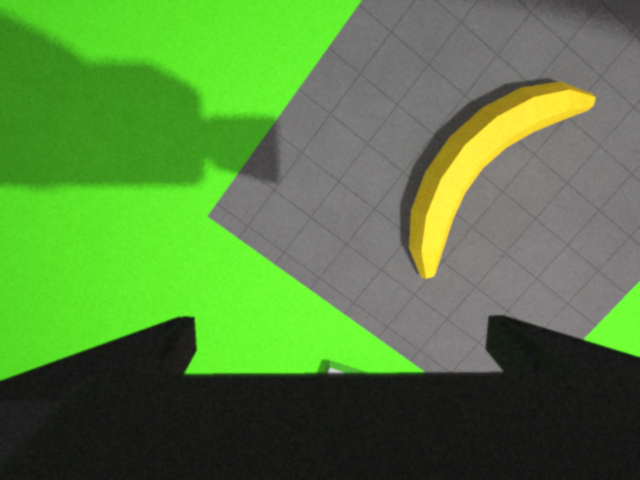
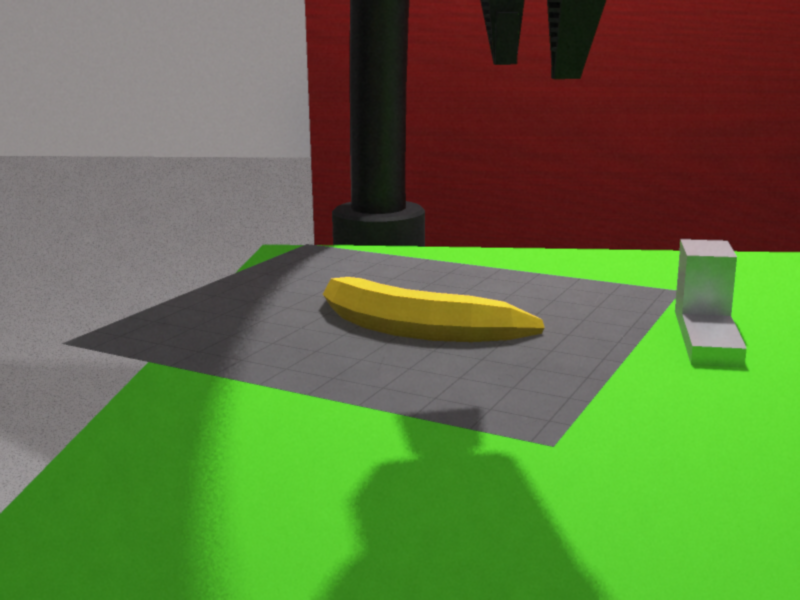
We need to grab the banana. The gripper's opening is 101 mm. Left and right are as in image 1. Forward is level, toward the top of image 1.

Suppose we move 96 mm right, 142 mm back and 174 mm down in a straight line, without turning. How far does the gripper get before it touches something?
About 230 mm
